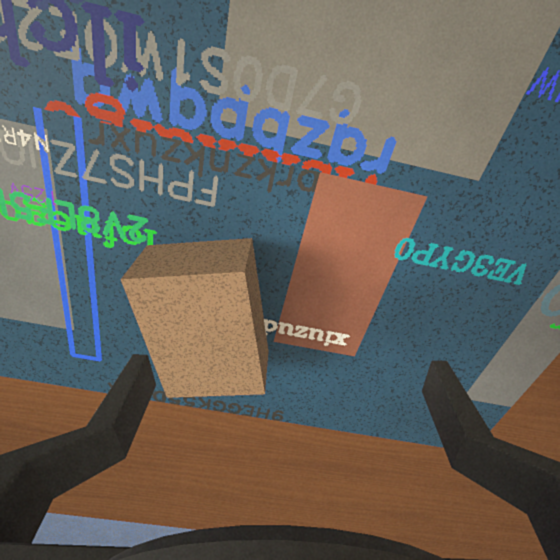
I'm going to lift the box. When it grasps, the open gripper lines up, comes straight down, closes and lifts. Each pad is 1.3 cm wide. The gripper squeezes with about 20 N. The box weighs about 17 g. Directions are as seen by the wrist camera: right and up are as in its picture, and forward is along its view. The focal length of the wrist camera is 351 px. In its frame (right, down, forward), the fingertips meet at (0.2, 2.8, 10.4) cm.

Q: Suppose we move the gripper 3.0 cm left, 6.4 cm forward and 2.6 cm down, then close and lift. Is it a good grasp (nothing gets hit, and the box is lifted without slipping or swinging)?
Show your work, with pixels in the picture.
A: Open fingertips: (137, 390) and (306, 394)
Their height above the table: 1.5 cm
Way in: clear.
Between the pads: nothing. They close 0.2 cm to the side of it.
Answer: No
